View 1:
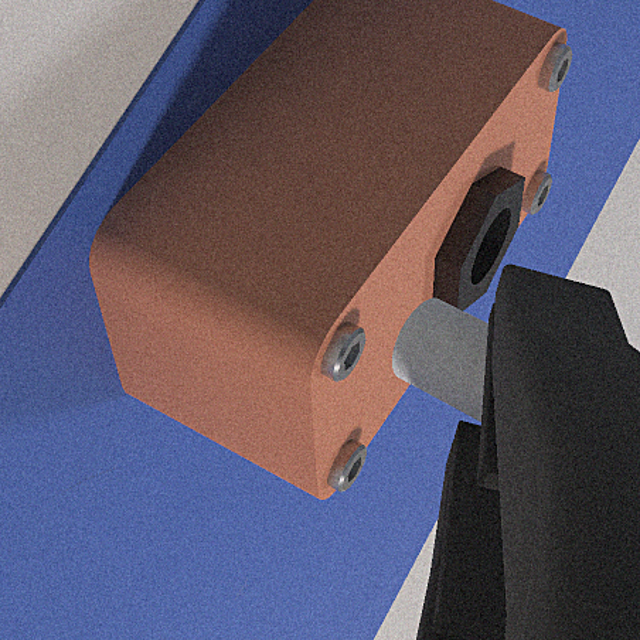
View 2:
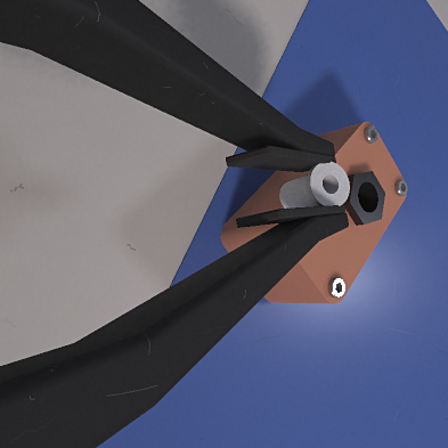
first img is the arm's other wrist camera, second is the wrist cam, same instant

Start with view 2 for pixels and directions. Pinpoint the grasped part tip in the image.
(293, 196)
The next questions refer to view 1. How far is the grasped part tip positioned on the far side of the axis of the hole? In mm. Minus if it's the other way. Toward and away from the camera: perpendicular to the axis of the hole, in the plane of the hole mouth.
-40.6
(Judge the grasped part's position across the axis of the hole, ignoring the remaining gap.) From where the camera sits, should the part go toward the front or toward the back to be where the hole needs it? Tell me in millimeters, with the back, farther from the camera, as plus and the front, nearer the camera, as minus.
+40.6 mm
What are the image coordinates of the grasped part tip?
(419, 338)
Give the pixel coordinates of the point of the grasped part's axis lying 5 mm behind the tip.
(458, 358)
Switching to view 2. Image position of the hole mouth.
(368, 197)
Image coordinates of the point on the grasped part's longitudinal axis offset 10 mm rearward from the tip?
(312, 190)
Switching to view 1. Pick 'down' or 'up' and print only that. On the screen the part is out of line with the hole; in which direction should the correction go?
up
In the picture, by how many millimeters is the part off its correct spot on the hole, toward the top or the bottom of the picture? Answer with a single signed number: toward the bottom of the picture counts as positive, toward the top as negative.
+13.2 mm
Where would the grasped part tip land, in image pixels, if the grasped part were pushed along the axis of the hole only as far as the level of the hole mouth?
(357, 307)
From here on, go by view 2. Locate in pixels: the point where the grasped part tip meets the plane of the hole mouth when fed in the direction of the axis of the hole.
(276, 199)
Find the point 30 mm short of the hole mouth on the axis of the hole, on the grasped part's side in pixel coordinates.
(439, 186)
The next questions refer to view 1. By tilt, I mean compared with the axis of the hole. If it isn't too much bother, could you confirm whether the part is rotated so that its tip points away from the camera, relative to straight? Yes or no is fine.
Yes
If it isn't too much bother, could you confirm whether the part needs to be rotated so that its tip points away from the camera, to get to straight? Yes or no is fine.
No
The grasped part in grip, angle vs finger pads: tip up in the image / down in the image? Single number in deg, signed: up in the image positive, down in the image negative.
0.0
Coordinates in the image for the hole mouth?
(491, 246)
